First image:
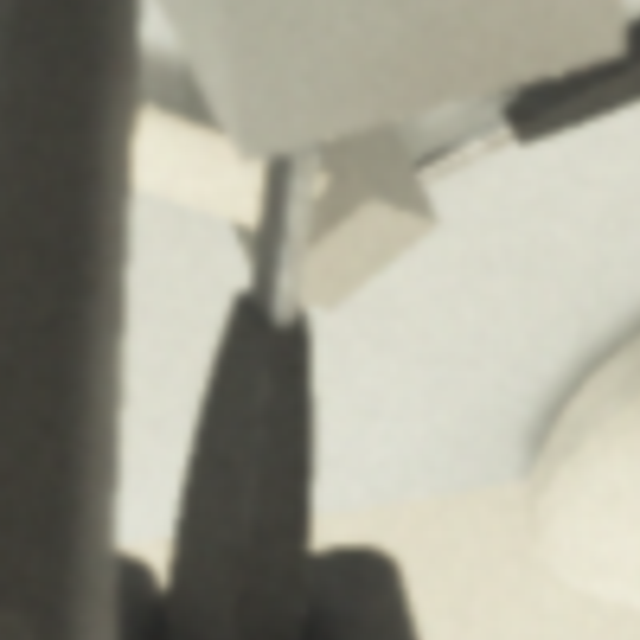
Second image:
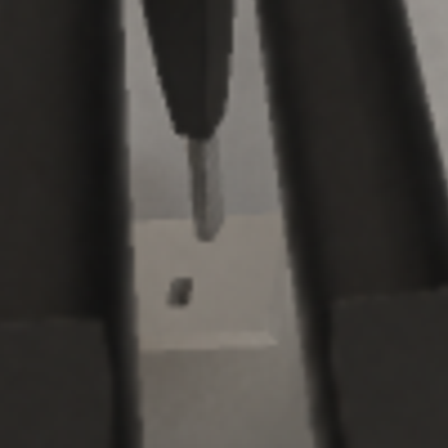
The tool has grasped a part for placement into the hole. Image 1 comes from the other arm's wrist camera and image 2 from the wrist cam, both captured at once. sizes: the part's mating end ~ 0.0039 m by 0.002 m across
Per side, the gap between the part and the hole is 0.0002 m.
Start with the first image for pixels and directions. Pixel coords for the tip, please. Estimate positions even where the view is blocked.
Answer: (294, 140)
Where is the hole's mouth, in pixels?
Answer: (365, 63)
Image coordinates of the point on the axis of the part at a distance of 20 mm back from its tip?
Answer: (264, 363)
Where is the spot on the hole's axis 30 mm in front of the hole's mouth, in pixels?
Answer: (387, 383)
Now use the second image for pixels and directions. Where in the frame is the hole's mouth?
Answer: (180, 292)
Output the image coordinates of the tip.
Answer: (209, 228)
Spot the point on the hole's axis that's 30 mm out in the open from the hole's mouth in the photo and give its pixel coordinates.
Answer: (98, 69)
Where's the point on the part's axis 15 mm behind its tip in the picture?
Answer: (200, 118)
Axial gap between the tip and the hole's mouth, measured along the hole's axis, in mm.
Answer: 6.8 mm
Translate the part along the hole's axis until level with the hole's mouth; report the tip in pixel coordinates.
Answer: (226, 275)
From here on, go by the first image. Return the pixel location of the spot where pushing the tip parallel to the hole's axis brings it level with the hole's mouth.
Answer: (287, 61)
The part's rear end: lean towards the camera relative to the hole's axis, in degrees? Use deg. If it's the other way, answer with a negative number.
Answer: 3.6
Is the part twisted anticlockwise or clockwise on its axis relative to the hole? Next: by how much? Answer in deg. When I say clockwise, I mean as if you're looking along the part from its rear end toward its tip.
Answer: Unclear from this view: somewhere between 32.0° clockwise and 5.0° anticlockwise. I'd look again from closer, or from another side.
